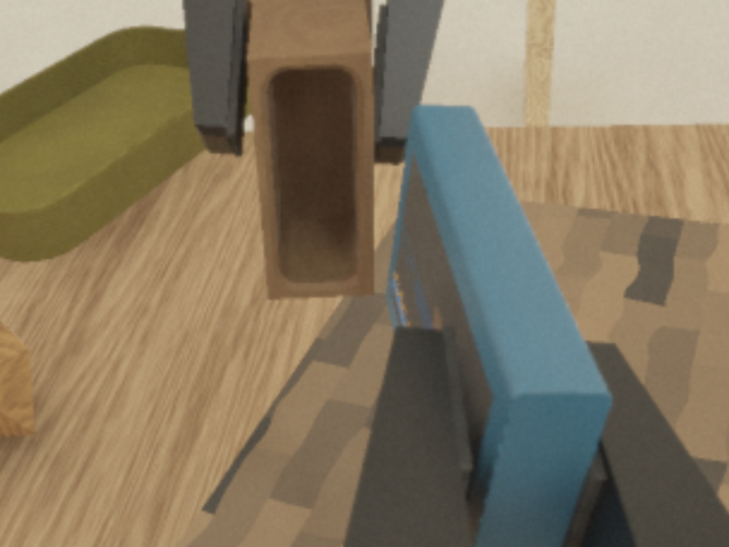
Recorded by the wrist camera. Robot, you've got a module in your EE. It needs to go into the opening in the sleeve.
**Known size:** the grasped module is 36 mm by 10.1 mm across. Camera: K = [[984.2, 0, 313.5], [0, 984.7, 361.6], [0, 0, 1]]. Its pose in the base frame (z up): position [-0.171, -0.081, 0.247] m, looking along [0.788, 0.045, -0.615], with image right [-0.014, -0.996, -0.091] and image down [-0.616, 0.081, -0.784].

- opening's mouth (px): [316, 187]
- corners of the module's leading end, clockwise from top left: [412, 103], [478, 106], [442, 303], [384, 302]
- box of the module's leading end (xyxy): [384, 103, 478, 303]
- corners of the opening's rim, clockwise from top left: [264, 73], [357, 69], [360, 284], [280, 287]
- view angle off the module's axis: 32 deg
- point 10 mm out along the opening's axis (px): [317, 217]
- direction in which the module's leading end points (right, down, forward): [-0.07, -0.62, 0.78]
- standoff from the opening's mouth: 10.0 mm
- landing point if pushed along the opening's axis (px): [422, 180]
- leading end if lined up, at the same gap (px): [317, 217]

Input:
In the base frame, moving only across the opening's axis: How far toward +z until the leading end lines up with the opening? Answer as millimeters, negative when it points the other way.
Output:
0.6

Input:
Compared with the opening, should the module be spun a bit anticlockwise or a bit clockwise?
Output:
anticlockwise

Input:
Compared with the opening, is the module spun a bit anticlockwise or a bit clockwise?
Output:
clockwise

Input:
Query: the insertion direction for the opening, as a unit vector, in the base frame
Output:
[1.00, 0.00, 0.01]

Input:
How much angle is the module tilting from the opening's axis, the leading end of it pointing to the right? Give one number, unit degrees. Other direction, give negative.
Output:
-3

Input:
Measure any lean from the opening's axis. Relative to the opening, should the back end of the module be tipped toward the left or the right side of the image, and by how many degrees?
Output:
Toward the left side, 3 degrees

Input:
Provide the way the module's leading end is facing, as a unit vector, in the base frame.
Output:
[1.00, 0.06, 0.02]

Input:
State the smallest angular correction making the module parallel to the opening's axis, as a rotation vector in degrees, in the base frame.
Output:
[0, 0, -3]

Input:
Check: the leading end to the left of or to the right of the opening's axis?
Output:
right

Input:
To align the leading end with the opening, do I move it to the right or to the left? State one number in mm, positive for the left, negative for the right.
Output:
17.8
